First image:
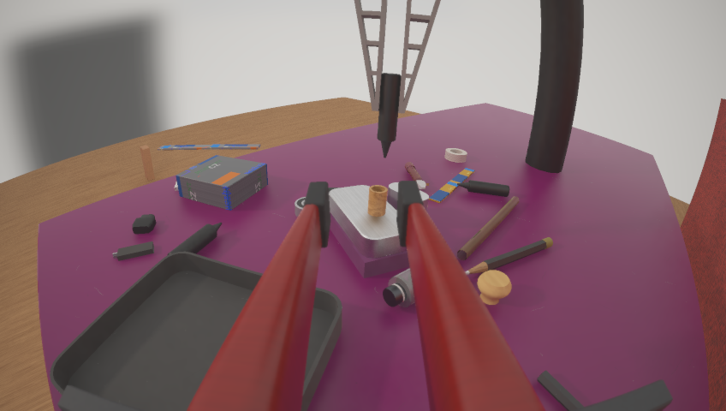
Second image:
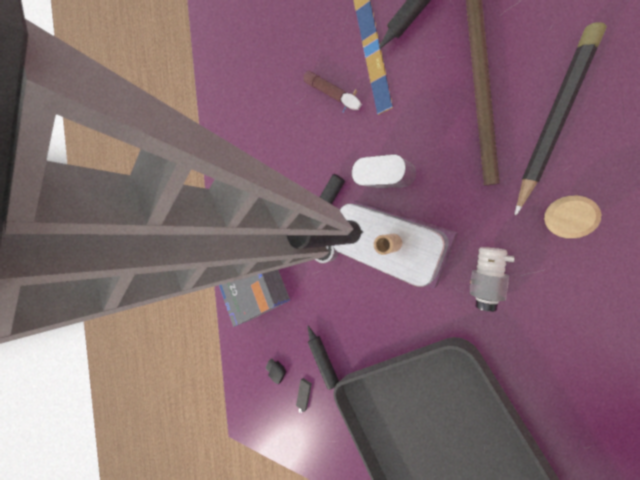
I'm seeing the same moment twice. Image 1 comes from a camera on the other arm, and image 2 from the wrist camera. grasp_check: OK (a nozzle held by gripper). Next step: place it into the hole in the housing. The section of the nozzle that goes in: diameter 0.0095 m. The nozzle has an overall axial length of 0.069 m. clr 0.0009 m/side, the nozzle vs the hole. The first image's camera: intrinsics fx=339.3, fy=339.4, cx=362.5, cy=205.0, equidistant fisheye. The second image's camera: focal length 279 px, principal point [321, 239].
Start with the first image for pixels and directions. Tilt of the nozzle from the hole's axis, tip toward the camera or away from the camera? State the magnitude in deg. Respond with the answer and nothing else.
toward, 2°
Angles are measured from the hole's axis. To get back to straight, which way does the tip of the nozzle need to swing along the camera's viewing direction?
Away from the camera
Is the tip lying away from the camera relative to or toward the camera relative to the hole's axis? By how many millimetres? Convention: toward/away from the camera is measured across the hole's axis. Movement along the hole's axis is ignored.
away, 11.5 mm
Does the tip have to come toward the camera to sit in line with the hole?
yes
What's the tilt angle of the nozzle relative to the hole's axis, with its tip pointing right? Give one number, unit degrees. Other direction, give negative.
0
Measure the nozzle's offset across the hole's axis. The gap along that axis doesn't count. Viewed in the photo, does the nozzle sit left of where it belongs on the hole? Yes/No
No
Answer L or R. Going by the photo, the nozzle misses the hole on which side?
R
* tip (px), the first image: [384, 157]
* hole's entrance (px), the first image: [378, 188]
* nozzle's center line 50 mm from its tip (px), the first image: [389, 97]
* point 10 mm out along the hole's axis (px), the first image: [379, 177]
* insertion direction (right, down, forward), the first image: [-0.05, 0.89, 0.46]
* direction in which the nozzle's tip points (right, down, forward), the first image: [-0.06, 0.90, 0.43]
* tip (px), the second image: [362, 231]
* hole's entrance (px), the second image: [382, 244]
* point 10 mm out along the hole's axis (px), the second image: [377, 246]
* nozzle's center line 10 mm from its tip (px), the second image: [355, 232]
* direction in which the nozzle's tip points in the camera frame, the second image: [0.58, -0.03, 0.81]
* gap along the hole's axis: 23.4 mm
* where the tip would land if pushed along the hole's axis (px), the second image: [376, 230]
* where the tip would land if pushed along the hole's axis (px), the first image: [382, 183]
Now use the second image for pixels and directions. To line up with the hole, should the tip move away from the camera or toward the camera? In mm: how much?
toward, 3.6 mm
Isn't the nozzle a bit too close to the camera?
No
